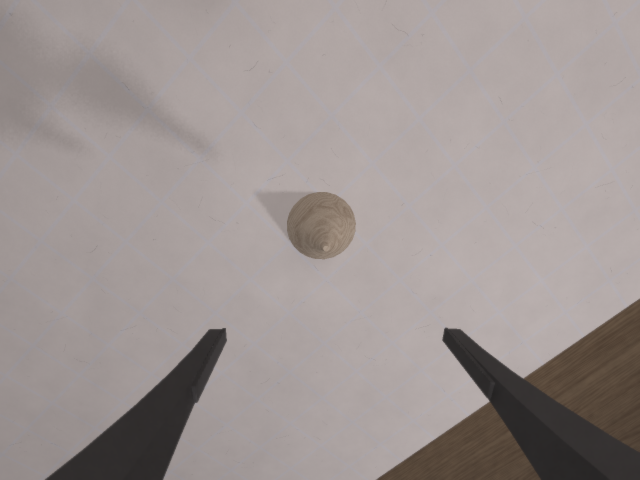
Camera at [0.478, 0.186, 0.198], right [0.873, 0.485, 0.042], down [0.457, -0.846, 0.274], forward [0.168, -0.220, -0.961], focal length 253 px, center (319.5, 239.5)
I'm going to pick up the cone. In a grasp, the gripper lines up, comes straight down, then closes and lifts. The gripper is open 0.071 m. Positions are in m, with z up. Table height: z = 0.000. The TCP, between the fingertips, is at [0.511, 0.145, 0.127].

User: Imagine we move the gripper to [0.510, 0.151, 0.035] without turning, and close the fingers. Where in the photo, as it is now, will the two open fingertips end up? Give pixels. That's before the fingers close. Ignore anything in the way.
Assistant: [271, 238] and [377, 240]

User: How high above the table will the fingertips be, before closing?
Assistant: 0.035 m

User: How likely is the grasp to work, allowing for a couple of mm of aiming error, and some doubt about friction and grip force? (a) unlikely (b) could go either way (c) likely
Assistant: c
